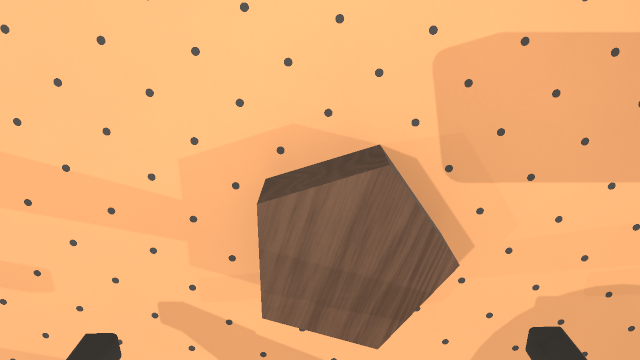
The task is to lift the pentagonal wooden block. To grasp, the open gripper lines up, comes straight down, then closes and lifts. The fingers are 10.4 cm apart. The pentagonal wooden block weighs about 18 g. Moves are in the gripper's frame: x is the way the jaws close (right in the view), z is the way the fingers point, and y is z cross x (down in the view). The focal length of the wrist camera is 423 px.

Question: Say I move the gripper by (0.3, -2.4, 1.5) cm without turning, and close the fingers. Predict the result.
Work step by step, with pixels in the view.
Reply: Open fingertips: (138, 234) and (524, 229)
Their height above the table: 0.5 cm
Way in: clear.
The fingers overlap it by 1.2 cm from their tips.
Width at the pads: 4.6 cm
Once gripped, the pads press on it about 20° from head-on.
Weight: about 18 g
Center of mass: (347, 247), 0.4 cm horizontally from the middle of where it's gripped
The pads can hold that.
Answer: It's held firmly, and lifts cleanly.
